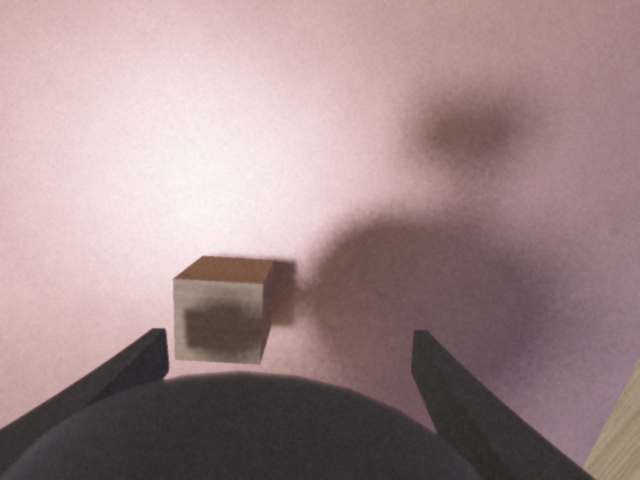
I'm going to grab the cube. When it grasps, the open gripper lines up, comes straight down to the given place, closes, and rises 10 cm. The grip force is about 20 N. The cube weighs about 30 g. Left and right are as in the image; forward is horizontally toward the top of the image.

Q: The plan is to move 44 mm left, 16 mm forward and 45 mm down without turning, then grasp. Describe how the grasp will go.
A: It's held firmly, and lifts cleanly.

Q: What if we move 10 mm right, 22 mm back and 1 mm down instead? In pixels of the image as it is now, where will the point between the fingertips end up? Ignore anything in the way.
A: (317, 399)

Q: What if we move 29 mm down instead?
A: (295, 316)
